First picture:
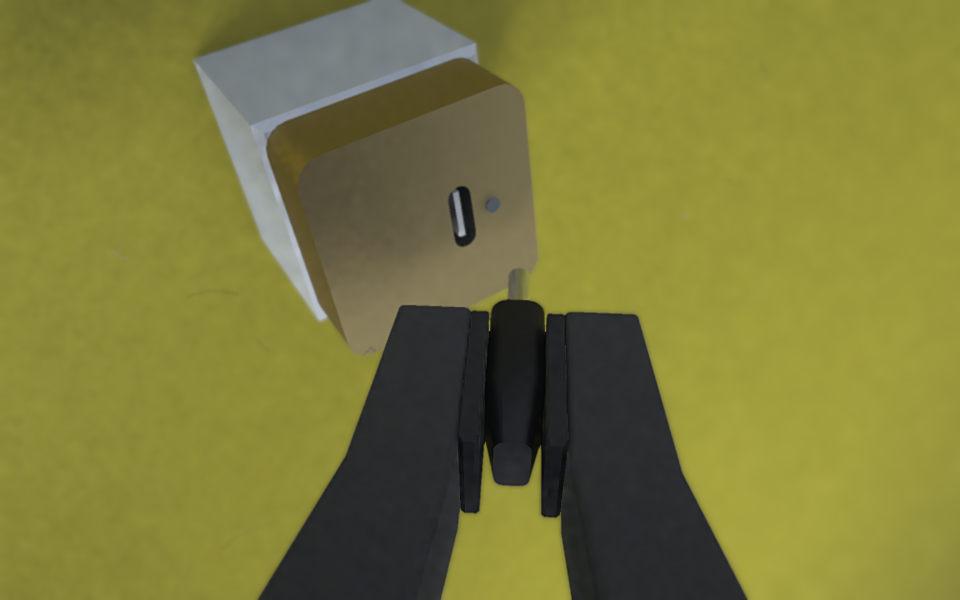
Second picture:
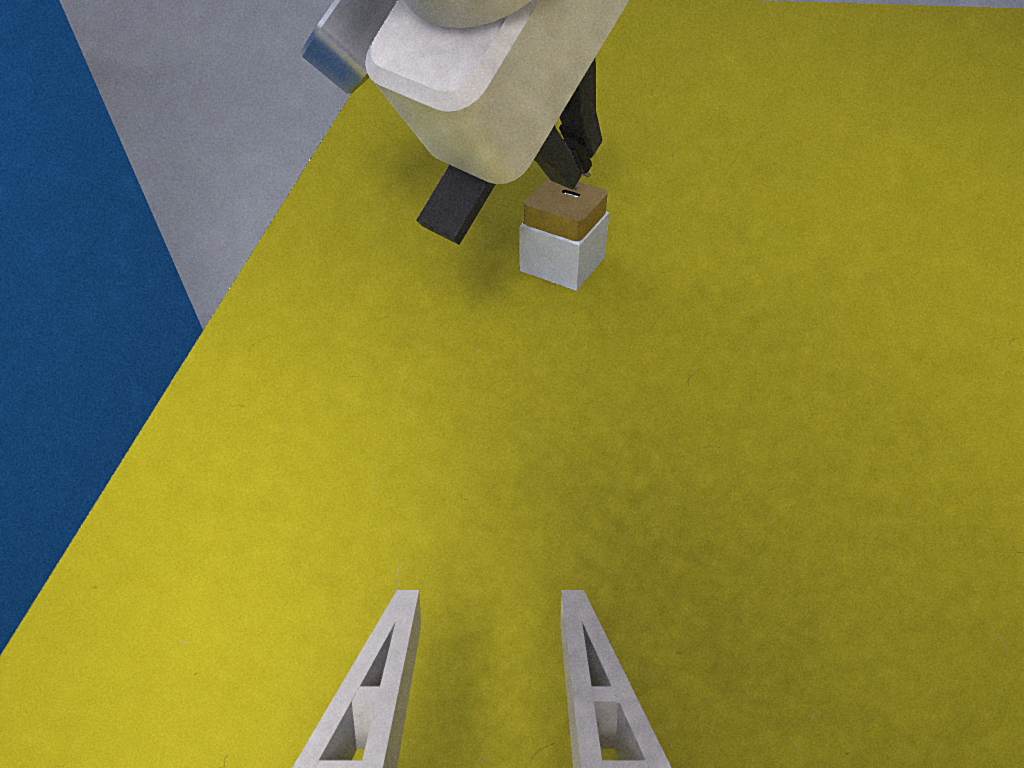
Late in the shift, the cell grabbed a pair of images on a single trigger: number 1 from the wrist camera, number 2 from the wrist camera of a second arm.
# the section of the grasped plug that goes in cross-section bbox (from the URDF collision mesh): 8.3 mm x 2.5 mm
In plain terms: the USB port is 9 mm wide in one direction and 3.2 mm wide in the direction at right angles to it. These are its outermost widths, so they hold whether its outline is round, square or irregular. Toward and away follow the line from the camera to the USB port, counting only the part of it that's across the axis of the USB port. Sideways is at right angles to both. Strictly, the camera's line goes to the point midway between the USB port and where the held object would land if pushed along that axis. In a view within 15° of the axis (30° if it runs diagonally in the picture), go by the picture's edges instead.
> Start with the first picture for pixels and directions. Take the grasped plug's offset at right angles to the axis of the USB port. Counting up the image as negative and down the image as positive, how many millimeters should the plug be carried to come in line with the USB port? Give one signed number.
-2 mm
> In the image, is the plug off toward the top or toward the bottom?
Bottom
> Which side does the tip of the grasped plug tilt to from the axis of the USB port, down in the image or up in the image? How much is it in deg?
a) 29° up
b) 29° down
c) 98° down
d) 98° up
a
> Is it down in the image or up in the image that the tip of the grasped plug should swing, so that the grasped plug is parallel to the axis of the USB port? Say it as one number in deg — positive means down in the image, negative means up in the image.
29
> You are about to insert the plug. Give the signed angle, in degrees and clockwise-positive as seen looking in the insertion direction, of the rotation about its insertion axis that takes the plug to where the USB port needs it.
-7°
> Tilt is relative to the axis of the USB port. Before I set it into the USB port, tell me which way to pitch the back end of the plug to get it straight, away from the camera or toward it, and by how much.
Away from the camera by 20°
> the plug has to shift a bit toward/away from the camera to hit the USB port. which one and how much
toward, 5 mm
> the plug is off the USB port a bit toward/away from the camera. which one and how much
away, 5 mm
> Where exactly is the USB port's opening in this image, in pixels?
x=462, y=217
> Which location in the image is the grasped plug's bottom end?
x=518, y=293
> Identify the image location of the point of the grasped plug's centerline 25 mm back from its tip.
x=511, y=464
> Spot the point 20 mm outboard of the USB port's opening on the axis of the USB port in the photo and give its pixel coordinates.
x=554, y=298
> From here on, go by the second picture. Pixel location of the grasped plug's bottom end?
x=582, y=172
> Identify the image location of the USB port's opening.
x=571, y=193
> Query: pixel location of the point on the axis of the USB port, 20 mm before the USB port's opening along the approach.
x=573, y=152
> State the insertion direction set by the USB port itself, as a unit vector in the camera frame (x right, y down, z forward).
[0.01, 0.69, 0.72]
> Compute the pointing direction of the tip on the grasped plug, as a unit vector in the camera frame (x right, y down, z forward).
[0.30, 0.21, 0.93]
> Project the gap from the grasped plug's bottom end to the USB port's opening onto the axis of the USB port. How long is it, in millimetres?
12 mm
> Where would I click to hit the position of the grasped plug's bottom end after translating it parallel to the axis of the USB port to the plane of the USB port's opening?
x=581, y=195
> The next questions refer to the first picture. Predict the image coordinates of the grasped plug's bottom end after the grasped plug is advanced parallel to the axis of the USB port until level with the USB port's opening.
x=469, y=248
